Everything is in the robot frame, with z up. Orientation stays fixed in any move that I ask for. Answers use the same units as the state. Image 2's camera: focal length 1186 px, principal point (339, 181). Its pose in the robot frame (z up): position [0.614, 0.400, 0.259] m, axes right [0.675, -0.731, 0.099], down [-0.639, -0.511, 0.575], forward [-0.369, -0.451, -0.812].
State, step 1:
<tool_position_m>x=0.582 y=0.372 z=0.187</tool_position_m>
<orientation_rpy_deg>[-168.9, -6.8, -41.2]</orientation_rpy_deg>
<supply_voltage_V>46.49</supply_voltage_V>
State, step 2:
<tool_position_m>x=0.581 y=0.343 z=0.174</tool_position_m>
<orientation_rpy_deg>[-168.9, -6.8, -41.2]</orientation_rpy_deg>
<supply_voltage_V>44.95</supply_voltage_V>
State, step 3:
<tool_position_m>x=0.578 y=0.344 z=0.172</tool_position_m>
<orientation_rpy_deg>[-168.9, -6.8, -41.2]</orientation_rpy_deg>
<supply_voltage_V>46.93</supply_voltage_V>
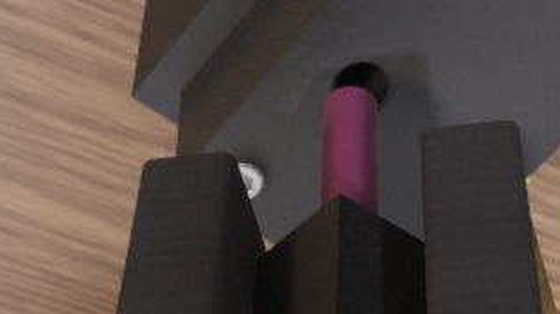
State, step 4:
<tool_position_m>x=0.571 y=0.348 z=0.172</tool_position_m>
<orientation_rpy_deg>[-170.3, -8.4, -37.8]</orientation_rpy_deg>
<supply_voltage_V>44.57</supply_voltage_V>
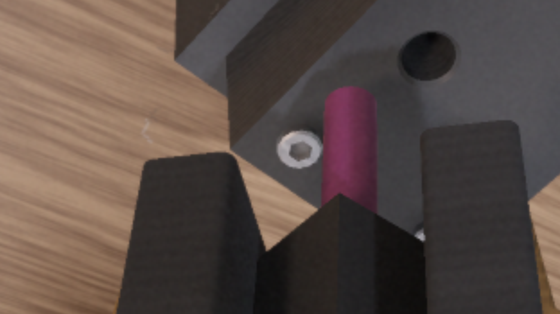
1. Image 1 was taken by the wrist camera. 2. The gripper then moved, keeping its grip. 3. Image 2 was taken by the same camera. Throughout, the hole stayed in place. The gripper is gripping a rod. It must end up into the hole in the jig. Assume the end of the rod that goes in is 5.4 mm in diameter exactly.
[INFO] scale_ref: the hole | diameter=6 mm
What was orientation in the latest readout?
[-170.3, -8.4, -37.8]
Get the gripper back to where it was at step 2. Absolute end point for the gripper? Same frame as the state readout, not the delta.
x=0.581 y=0.343 z=0.174
